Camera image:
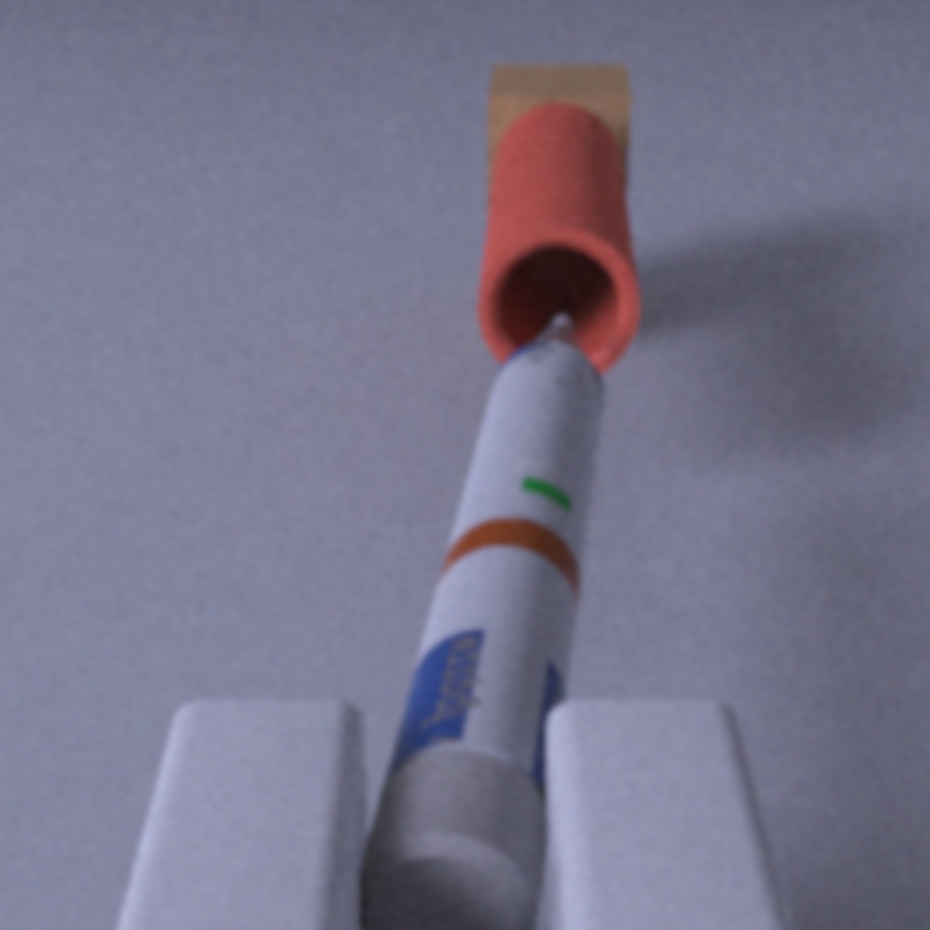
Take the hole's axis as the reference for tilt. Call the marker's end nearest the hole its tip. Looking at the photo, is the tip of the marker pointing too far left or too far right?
It's pointing too far right.
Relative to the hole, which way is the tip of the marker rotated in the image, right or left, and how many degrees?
Right, 4 degrees
